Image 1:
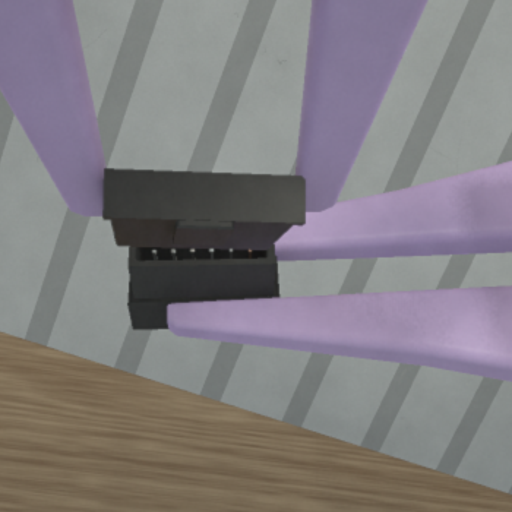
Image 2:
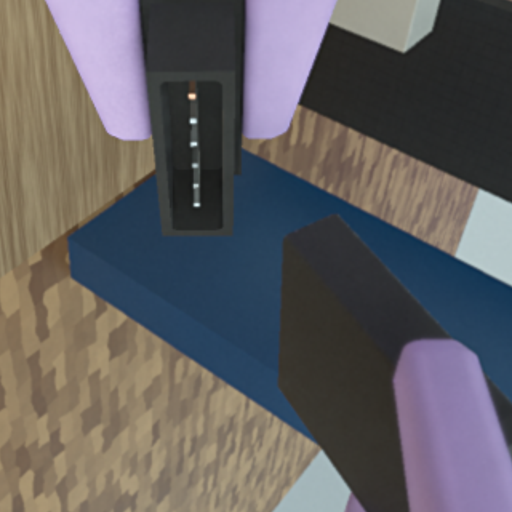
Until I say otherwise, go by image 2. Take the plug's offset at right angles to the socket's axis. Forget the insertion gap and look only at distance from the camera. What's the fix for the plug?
Move it toward the camera.
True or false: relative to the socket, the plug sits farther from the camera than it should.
True
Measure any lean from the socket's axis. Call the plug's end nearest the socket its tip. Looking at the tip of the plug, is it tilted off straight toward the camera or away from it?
Away
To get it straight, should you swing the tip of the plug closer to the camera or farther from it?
closer
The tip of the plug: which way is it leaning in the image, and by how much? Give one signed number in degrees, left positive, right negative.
29°
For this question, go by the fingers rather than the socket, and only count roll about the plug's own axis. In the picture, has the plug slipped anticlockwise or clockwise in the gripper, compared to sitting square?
clockwise
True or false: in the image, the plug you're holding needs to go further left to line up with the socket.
True
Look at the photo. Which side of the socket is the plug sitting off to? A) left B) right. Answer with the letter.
B
